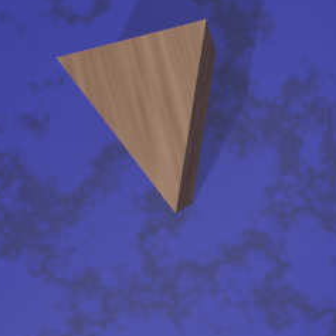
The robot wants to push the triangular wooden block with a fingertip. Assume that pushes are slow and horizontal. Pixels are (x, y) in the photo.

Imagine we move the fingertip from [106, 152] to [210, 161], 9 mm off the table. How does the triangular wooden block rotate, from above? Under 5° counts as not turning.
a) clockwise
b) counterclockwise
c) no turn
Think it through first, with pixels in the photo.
In the photo, it goes mostly right.
The center of mass is at [158, 105]. Projected to the push's height, it's at [165, 109].
The push's line passes below the center of mass.
Pushing right, below the center of mass, turns it counterclockwise.
Answer: b
